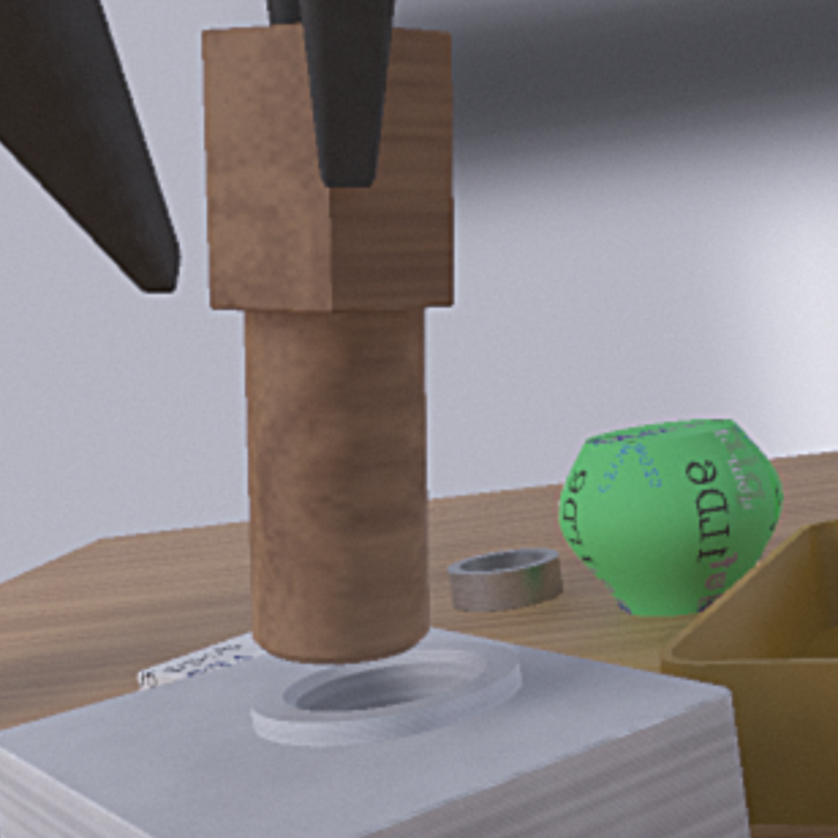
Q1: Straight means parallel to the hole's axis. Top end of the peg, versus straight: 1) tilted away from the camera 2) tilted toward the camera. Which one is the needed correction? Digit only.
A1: 1
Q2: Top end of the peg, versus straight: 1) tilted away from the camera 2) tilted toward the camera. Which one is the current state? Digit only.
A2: 2
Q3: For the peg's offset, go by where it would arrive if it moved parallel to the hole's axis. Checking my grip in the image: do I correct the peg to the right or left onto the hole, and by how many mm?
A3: Right, 6.7 mm
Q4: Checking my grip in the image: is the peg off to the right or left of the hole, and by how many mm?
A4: Left, 6.7 mm
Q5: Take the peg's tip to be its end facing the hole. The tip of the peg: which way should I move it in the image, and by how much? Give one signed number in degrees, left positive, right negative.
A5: -7°
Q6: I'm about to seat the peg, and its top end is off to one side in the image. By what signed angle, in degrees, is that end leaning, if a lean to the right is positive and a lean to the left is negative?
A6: 7°
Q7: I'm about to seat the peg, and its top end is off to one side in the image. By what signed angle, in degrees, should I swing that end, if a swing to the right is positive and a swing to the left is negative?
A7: -7°
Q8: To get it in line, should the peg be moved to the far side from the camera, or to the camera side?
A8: To the far side from the camera, 11.9 mm.
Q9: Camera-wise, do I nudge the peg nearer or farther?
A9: farther
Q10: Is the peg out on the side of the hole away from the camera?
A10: No
